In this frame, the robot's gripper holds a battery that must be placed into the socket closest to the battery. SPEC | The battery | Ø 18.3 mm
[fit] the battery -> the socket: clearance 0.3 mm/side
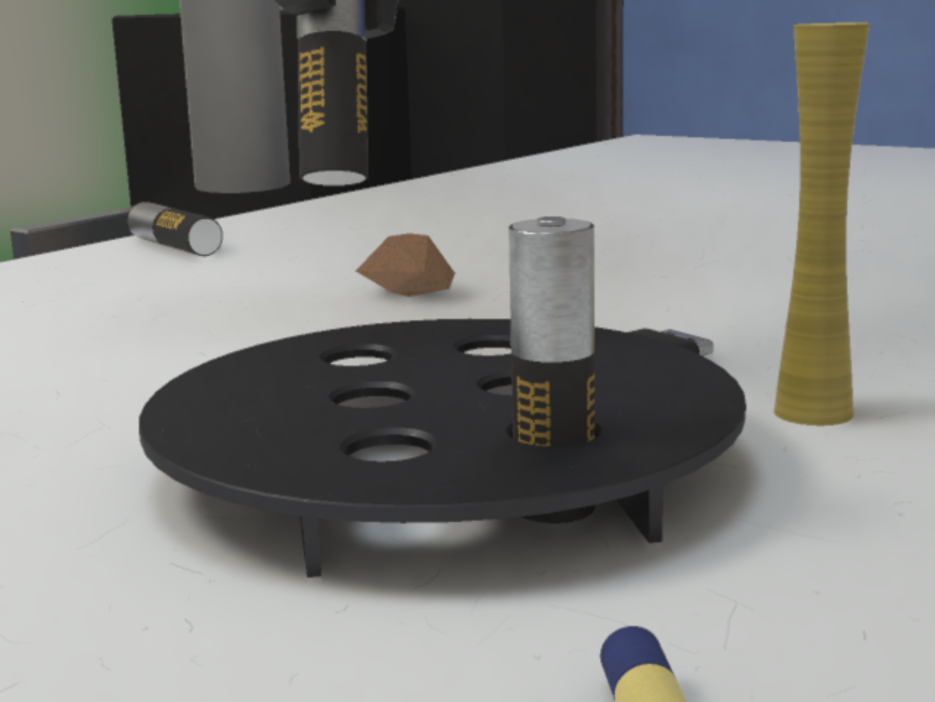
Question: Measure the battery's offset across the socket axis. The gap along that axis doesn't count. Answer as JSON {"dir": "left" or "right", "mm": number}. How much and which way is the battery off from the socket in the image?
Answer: {"dir": "left", "mm": 3.8}
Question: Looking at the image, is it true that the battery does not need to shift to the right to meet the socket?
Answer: No
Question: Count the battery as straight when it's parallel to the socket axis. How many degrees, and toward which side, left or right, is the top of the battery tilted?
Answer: 2 degrees, right
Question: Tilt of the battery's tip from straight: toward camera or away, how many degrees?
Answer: Toward, 21°
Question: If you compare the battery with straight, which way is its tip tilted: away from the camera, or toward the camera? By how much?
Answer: Toward the camera, 21 degrees
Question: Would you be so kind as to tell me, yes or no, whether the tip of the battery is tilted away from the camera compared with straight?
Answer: No
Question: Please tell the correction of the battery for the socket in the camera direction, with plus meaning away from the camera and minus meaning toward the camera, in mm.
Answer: -4.0 mm
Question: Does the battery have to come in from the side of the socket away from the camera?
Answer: Yes
